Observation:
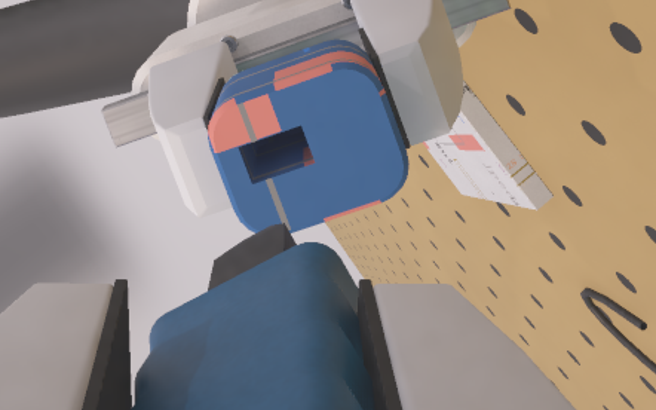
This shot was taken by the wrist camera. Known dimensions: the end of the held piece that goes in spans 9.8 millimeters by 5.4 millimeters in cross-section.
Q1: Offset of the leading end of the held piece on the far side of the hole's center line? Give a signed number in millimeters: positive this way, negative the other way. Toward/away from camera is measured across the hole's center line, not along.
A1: 1
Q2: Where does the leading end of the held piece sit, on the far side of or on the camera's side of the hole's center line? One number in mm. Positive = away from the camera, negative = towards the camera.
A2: 1
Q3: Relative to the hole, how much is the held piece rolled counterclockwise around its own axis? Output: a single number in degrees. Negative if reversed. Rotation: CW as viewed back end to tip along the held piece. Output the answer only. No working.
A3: 9.1
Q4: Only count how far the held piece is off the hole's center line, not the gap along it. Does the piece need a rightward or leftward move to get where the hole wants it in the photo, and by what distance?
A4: Rightward, 1 mm
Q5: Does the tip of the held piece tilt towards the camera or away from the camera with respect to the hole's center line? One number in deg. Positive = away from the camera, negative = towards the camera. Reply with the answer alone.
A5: 0.0
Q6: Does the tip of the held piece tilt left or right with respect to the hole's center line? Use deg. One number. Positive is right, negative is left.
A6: 0.0
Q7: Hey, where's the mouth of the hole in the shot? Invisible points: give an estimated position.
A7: (276,155)
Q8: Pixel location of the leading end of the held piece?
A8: (262,239)
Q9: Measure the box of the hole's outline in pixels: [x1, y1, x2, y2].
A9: [238, 125, 315, 184]
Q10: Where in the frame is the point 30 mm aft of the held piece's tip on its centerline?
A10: (249,383)
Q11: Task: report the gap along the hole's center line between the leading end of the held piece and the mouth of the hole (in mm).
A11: 29 mm
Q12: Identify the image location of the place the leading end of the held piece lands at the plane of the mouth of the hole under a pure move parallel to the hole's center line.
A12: (268,163)
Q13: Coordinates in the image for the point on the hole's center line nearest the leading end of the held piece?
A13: (271,229)
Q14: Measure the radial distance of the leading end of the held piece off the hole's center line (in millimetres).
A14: 2 mm
